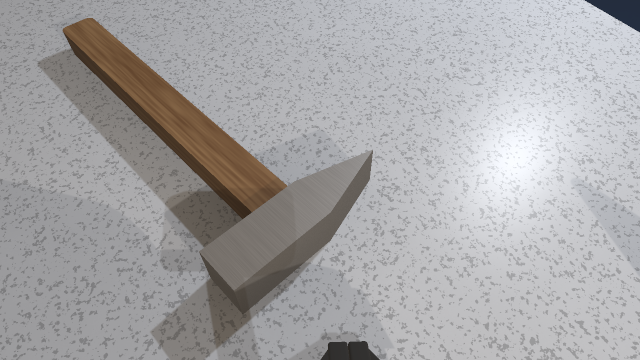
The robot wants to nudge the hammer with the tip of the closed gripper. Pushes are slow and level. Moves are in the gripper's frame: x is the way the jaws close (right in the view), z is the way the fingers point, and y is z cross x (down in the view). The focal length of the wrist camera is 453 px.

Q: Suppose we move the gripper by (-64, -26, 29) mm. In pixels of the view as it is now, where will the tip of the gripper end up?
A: (204, 275)

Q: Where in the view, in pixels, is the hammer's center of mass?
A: (268, 211)

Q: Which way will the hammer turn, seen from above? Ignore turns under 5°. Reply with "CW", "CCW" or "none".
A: CW

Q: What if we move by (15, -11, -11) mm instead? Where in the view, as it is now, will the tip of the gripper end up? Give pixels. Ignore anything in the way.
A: (390, 347)

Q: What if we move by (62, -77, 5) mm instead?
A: (504, 167)

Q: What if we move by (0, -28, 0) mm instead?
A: (347, 295)
